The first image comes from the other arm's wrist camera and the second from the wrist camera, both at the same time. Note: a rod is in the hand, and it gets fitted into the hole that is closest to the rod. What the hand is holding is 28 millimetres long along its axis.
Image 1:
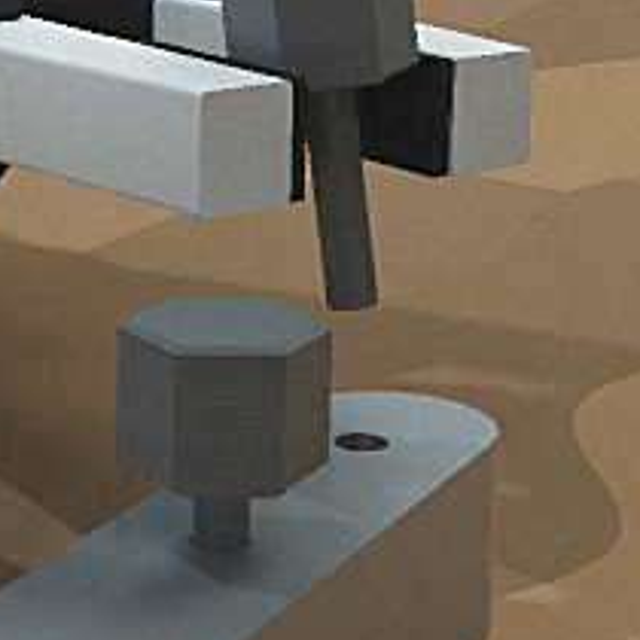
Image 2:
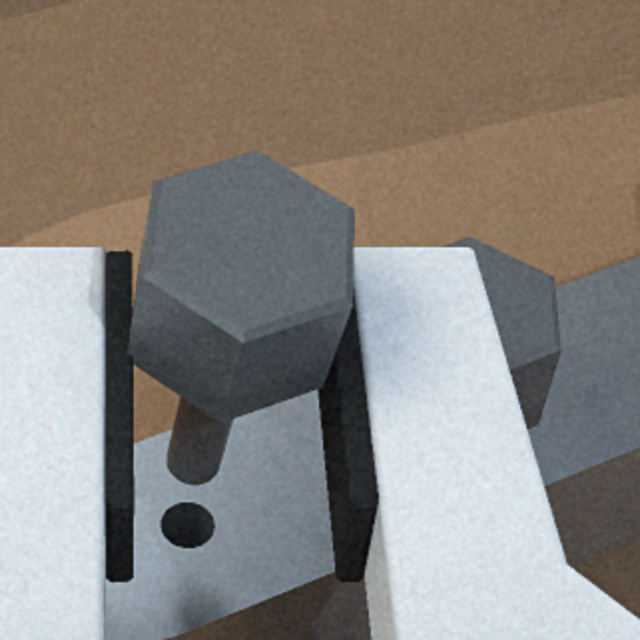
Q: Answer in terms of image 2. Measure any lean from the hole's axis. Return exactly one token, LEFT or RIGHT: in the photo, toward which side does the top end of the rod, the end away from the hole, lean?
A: RIGHT

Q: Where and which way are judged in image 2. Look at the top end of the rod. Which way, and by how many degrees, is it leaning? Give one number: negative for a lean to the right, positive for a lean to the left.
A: -6°

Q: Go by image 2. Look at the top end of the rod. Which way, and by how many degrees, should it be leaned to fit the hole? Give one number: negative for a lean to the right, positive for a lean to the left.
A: +6°

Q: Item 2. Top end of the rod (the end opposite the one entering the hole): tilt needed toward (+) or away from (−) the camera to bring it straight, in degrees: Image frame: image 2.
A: -6°

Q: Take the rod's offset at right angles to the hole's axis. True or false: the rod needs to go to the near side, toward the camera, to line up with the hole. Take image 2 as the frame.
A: False

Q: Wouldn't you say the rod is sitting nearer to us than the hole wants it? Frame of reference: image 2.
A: Yes
